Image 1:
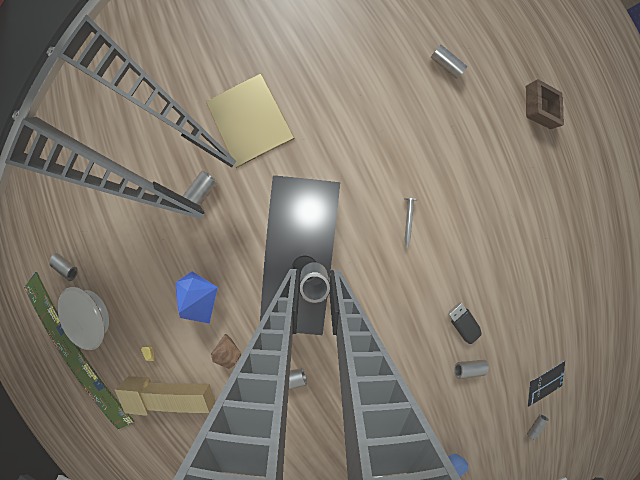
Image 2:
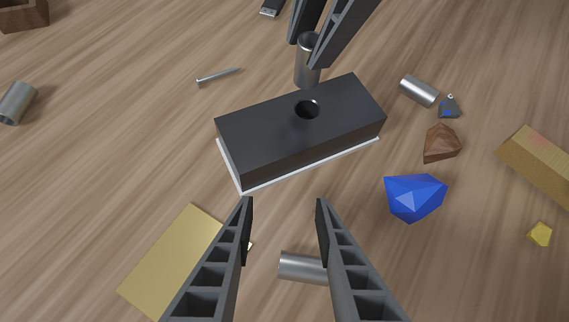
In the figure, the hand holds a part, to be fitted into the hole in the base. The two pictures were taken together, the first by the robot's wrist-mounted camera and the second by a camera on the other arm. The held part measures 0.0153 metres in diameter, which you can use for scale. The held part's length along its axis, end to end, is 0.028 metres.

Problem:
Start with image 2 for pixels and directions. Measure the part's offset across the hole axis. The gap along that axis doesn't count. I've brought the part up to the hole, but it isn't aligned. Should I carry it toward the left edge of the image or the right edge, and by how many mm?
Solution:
The right edge, 3.8 mm
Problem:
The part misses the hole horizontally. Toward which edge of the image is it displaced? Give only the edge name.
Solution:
left
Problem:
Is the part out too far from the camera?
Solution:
Yes
